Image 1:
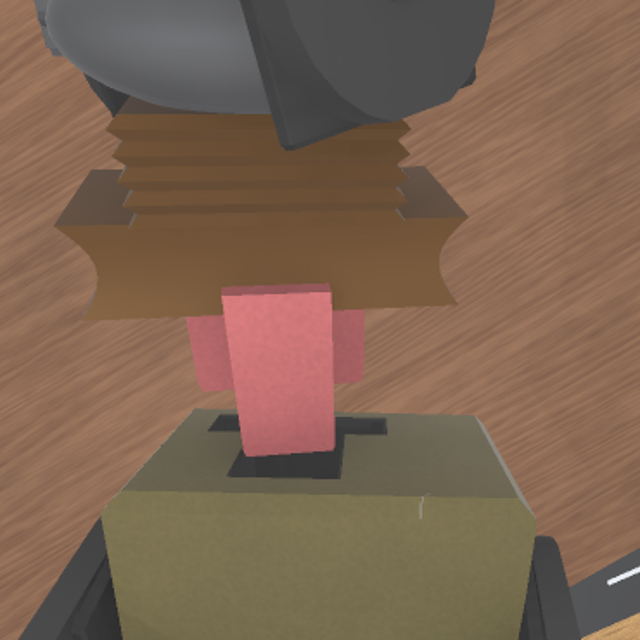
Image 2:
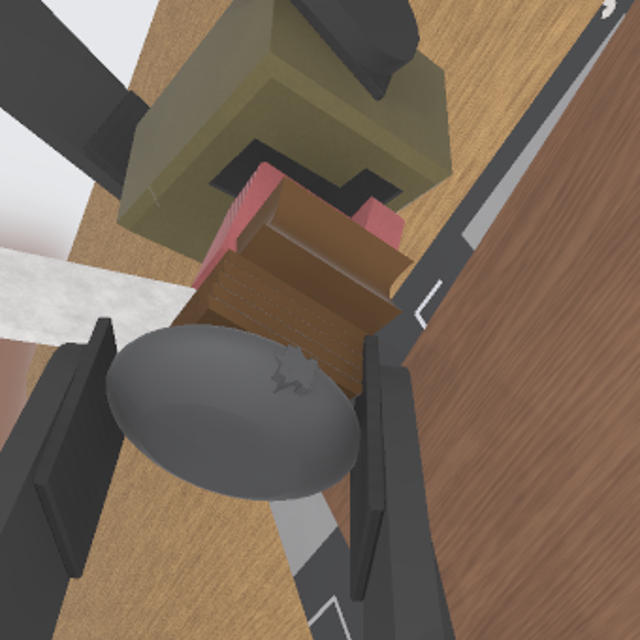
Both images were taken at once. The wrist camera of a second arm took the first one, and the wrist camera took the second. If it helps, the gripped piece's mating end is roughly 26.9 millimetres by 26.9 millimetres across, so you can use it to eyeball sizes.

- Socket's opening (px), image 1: [294, 442]
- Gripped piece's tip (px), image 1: [285, 406]
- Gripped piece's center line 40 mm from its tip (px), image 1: [260, 107]
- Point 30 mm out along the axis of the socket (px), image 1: [288, 235]
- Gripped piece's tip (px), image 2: [307, 219]
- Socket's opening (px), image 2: [294, 197]
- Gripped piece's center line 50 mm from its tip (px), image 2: [224, 437]
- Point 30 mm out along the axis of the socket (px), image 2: [286, 331]
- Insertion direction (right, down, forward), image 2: [0.05, -0.89, 0.46]
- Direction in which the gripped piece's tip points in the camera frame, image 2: [0.27, -0.77, 0.59]
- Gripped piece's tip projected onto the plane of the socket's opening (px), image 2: [308, 197]
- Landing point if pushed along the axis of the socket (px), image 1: [286, 438]
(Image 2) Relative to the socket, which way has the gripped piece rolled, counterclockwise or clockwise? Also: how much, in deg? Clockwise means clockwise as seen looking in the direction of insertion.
Counterclockwise, 9°
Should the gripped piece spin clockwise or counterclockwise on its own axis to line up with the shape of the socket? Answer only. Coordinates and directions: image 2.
Clockwise
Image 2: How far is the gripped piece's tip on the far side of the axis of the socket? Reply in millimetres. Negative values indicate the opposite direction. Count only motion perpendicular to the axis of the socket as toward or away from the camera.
0
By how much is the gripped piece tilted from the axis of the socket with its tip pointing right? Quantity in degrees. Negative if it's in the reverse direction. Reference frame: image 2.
13
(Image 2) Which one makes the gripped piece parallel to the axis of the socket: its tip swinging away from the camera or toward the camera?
Toward
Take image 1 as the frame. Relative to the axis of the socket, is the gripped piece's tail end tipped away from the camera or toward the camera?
Toward
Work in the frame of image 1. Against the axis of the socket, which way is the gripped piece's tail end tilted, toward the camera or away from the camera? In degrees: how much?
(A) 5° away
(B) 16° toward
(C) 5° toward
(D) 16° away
B
